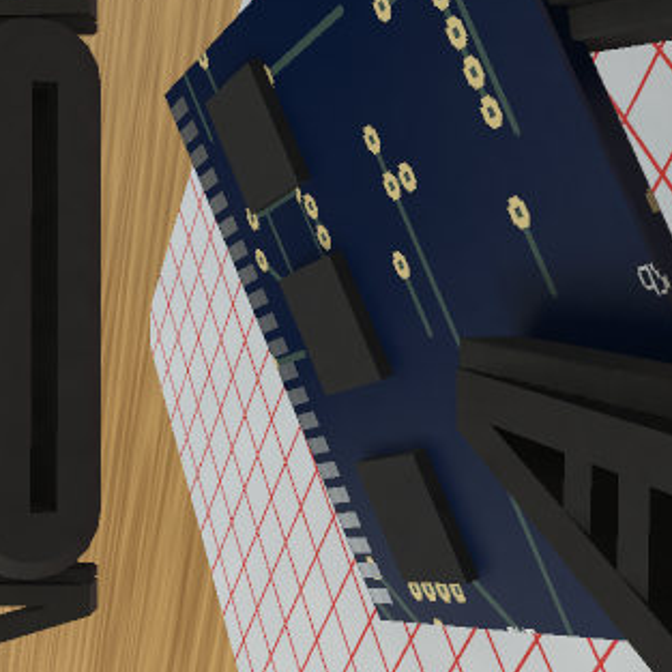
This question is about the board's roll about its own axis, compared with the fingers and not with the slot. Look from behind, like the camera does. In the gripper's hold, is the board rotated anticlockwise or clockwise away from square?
It's rotated anticlockwise by 20 degrees.
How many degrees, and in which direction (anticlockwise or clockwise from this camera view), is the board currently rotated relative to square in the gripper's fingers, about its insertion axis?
20°, anticlockwise
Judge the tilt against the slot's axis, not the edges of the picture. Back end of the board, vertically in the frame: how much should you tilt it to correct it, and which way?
9°, down
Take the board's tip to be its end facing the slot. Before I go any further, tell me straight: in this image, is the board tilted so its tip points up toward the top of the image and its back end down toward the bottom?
No
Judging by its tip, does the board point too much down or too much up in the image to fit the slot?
down
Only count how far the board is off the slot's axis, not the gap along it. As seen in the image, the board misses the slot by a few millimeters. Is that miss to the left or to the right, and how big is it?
To the right, 10.0 mm
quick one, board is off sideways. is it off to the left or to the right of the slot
to the right
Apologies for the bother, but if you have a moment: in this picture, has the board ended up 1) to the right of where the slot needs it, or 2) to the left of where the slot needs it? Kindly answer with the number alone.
1
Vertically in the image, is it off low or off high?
Low
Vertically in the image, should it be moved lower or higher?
Higher
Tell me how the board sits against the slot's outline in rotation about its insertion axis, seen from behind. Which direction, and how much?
Counterclockwise, 20 degrees
